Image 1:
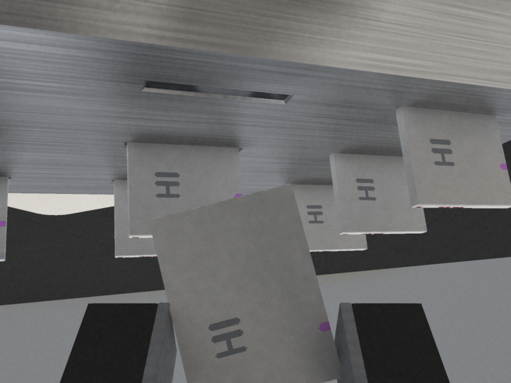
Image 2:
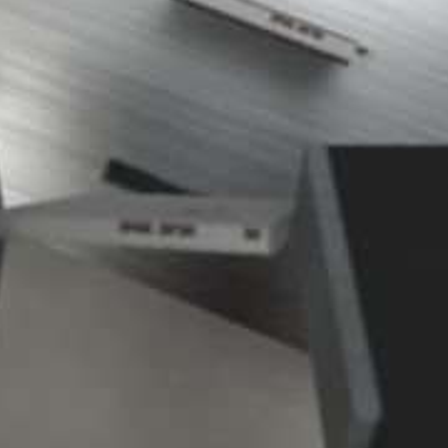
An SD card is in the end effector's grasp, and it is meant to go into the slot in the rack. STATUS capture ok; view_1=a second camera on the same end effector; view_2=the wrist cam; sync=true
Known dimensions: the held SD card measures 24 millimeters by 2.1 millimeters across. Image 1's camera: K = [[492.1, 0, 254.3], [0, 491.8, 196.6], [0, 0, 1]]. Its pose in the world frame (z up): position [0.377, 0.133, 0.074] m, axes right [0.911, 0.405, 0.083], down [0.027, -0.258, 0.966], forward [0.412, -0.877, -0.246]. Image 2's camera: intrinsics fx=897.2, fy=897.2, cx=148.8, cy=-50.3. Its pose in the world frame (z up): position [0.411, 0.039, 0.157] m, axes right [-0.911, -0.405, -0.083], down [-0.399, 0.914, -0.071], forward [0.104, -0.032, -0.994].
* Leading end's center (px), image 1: (220, 201)
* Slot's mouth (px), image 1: (220, 93)
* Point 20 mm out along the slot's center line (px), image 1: (228, 209)
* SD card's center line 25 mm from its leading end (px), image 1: (258, 352)
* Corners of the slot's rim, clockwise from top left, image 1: (147, 82), (290, 96), (284, 103), (144, 90)
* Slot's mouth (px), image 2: (192, 204)
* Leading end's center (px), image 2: (199, 205)
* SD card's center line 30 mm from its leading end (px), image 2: (125, 230)
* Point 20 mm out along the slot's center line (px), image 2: (185, 243)
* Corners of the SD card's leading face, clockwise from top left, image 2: (98, 191), (306, 200), (306, 220), (97, 210)
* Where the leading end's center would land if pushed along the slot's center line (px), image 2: (202, 177)
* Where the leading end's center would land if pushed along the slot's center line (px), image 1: (214, 103)
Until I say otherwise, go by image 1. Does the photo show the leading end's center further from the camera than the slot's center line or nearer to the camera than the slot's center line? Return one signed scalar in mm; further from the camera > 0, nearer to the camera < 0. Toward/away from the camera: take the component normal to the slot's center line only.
4
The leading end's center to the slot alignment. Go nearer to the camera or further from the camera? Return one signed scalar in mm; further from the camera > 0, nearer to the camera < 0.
-4
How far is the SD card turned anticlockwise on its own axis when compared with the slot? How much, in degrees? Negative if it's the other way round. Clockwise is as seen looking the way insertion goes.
21
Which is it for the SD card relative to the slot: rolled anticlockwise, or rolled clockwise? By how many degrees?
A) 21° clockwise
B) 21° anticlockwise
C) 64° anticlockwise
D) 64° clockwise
B
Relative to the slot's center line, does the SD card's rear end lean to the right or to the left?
Right
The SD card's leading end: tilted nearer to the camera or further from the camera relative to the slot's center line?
Nearer
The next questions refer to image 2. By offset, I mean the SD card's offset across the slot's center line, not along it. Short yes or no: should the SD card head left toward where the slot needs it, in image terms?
Yes
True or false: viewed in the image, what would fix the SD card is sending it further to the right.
False
